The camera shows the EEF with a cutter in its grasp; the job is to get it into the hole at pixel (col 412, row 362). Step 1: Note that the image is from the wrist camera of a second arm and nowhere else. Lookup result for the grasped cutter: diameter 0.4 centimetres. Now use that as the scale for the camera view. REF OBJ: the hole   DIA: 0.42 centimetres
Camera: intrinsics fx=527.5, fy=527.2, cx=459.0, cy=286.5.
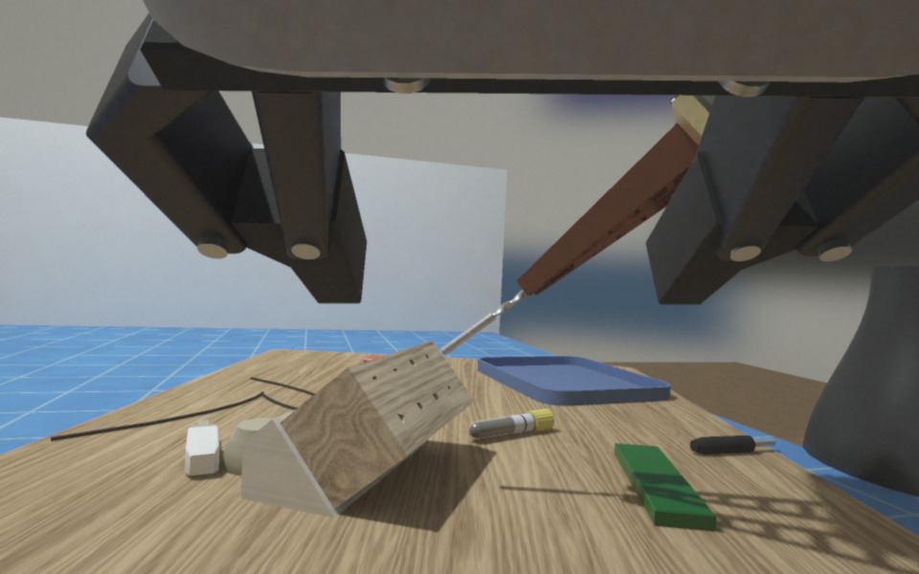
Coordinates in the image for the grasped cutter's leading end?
[442, 352]
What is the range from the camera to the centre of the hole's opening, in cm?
26.1 cm
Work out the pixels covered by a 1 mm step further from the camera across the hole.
0.8
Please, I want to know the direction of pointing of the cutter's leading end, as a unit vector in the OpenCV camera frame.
[-0.81, 0.59, 0.06]
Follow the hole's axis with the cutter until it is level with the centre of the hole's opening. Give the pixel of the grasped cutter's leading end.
[412, 376]
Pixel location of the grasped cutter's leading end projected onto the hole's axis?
[441, 340]
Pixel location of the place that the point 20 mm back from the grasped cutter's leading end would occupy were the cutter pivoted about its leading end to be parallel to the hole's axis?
[475, 326]
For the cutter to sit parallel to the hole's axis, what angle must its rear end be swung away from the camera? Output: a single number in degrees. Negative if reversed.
-11
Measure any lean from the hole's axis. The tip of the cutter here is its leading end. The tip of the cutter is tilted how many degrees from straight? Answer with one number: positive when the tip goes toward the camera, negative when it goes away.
+11°
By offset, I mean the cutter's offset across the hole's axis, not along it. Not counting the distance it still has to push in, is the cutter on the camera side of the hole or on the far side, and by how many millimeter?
On the camera side, 9.7 mm.
